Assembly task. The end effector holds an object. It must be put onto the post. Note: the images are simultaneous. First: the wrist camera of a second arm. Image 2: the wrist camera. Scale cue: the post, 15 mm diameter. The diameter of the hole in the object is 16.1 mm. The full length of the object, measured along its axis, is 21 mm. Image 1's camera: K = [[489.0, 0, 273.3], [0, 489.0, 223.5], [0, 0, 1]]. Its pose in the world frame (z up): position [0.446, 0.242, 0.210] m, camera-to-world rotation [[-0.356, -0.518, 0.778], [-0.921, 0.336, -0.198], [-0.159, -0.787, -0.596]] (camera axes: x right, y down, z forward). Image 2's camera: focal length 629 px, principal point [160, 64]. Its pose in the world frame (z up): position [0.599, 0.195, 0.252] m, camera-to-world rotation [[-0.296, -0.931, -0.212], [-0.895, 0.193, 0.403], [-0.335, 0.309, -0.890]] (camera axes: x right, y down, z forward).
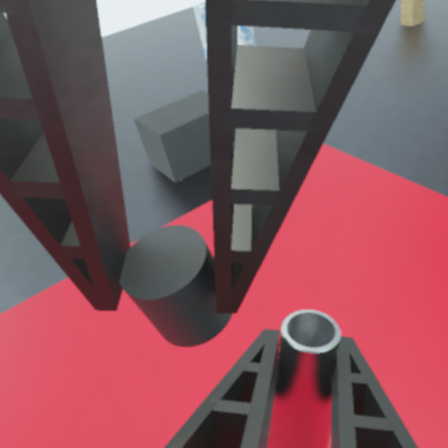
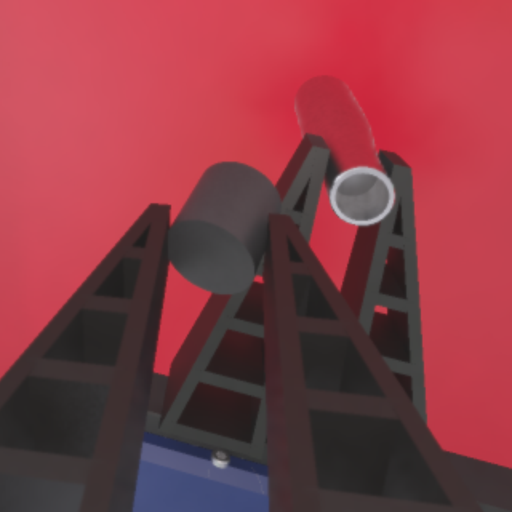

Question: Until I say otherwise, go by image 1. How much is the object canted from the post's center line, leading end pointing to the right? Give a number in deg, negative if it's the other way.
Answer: 17.0

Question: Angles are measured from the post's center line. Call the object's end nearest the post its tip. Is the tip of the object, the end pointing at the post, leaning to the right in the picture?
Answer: Yes

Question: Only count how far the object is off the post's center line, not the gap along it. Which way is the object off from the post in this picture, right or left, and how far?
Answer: Left, 28.5 mm

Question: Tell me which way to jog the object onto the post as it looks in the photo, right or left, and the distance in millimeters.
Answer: Right, 28.5 millimeters

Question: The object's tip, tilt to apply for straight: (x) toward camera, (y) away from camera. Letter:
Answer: x

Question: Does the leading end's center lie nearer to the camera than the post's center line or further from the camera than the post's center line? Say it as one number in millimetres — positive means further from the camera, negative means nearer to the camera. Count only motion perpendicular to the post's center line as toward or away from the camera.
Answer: -0.6

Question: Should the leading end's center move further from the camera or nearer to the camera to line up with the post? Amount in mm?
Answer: 0.6 mm further
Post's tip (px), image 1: [311, 329]
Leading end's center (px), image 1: [196, 310]
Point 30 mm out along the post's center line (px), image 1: [324, 229]
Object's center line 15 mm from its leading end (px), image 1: [172, 275]
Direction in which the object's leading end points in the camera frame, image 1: [0.24, 0.65, 0.72]
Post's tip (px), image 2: [362, 197]
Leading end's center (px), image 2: [239, 195]
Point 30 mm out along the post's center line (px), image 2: [392, 270]
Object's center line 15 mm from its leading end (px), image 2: [217, 239]
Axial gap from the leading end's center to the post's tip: 5.1 mm
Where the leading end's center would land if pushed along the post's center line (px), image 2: [239, 186]
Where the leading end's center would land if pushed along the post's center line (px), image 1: [196, 326]

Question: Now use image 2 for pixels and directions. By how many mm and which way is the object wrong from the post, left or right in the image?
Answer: 27.4 mm left

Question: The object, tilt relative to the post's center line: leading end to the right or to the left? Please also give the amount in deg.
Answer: 20.8 degrees right

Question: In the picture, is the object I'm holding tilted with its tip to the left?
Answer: No
